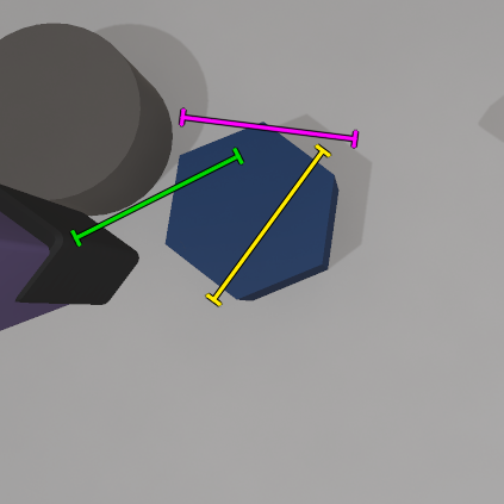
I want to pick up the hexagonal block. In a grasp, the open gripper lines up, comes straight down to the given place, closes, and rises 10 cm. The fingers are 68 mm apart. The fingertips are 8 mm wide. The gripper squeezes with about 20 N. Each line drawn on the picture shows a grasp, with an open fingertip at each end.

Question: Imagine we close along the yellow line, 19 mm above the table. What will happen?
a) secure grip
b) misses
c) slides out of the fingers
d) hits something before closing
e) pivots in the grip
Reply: a
